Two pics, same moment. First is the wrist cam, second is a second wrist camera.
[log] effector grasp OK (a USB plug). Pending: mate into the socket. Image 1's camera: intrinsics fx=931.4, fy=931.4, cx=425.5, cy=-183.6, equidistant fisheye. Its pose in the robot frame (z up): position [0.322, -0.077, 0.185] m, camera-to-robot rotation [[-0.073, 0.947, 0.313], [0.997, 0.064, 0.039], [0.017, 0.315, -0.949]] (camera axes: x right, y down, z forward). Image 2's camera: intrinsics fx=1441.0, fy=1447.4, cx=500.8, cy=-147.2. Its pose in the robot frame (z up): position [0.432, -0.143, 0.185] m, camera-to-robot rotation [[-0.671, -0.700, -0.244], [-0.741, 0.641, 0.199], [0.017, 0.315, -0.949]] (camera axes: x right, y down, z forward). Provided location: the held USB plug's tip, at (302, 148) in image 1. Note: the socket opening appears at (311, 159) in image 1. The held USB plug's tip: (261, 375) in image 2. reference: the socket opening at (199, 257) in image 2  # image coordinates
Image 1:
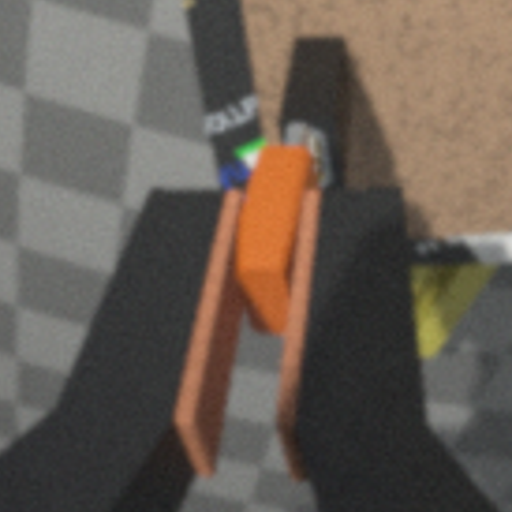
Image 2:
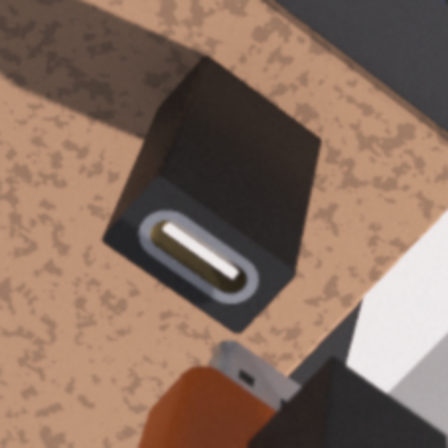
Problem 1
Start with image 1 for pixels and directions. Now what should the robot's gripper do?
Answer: Tilt the USB plug's rear end 3 degrees to the right, pivoting on its tip. Move the USB plug 1.3 mm to the right and 7.4 mm further from the camera. Then push it straight in.
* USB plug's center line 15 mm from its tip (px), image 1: (281, 237)
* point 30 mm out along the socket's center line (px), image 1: (288, 335)
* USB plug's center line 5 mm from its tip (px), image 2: (252, 420)
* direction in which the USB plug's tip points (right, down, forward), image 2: [-0.04, -0.26, 0.96]
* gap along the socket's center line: 7.1 mm
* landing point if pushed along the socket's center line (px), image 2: (274, 314)
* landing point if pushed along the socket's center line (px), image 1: (307, 113)
